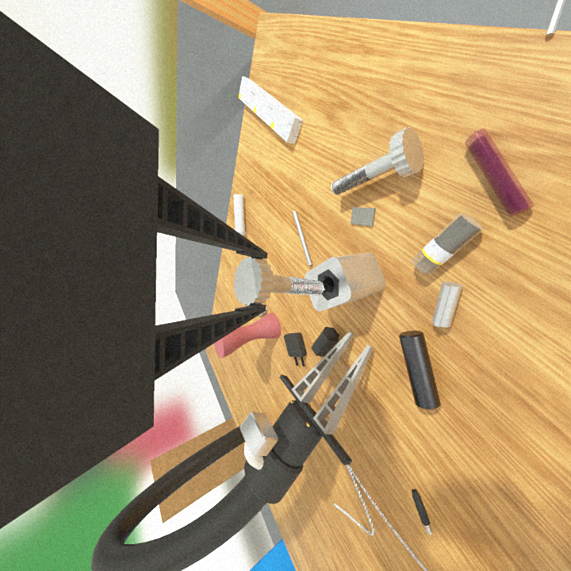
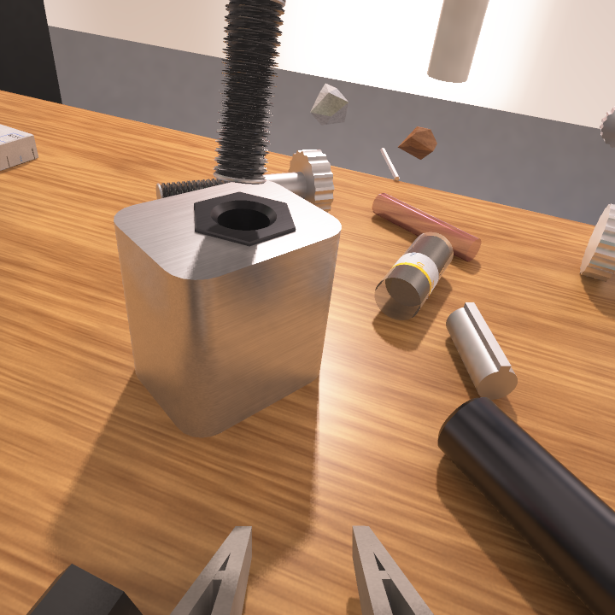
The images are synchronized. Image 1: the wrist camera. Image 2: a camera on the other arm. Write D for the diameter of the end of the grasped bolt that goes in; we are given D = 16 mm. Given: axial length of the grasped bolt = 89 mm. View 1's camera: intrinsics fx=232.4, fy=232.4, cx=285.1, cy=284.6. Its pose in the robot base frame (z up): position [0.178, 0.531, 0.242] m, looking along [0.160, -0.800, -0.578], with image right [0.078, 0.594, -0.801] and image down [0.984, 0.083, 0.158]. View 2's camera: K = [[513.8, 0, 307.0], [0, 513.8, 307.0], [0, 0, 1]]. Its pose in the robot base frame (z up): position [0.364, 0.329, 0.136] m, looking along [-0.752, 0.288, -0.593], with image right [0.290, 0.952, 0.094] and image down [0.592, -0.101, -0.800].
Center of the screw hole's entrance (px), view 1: (327, 285)
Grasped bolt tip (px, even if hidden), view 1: (318, 288)
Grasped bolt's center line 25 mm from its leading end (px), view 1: (302, 286)
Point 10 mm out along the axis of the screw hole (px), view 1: (320, 286)
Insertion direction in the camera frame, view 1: [0.80, -0.16, 0.58]
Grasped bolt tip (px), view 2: (239, 179)
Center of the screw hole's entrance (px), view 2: (243, 214)
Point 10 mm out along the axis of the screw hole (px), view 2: (244, 184)
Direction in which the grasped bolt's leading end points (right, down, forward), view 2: [-0.14, 0.92, 0.36]
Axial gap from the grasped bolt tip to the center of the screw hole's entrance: 0.0121 m
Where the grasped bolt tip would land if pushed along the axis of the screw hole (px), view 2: (239, 216)
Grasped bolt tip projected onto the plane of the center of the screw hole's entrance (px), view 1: (326, 286)
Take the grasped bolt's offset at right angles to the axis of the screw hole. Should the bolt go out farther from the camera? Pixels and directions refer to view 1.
No
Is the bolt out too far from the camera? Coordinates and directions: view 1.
Yes
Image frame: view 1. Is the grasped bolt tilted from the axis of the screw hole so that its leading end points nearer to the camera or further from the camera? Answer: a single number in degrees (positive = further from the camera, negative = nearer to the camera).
11
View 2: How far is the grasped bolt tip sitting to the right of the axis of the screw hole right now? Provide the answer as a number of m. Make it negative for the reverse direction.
-0.0015
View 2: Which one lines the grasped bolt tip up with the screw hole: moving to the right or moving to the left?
Right
